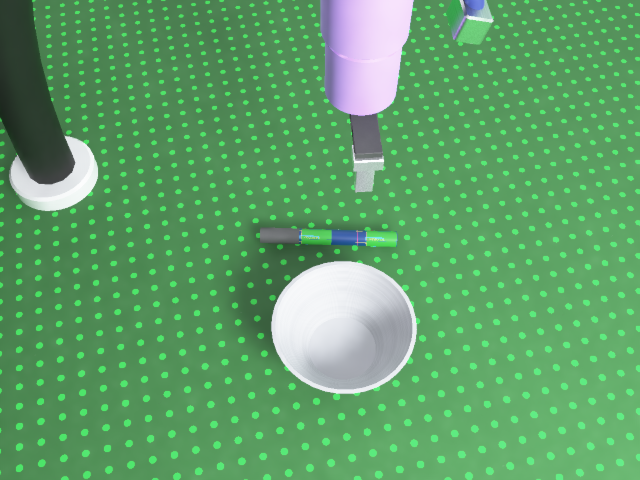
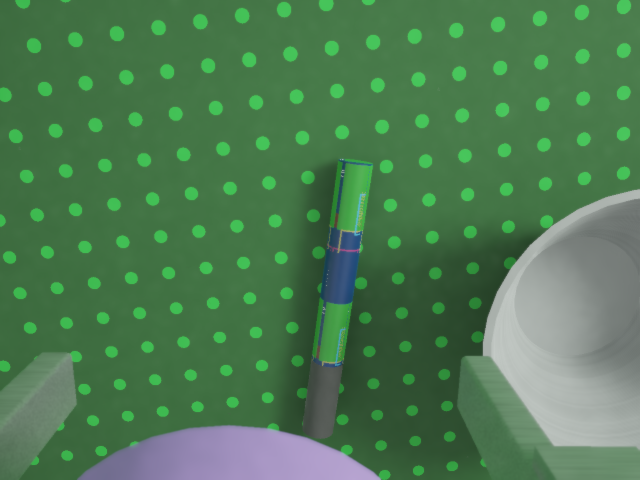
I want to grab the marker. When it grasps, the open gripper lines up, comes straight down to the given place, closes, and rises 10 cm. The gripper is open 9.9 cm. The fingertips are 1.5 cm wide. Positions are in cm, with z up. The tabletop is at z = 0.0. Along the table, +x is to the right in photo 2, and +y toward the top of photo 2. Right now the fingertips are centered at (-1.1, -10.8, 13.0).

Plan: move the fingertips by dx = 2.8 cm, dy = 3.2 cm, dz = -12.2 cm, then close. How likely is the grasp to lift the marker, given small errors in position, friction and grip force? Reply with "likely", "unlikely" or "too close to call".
too close to call

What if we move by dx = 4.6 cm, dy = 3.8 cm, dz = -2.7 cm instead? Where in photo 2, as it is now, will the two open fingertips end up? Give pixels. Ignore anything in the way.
(262, 212) and (597, 217)

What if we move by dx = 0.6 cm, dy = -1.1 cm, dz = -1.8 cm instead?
(128, 379) and (459, 381)
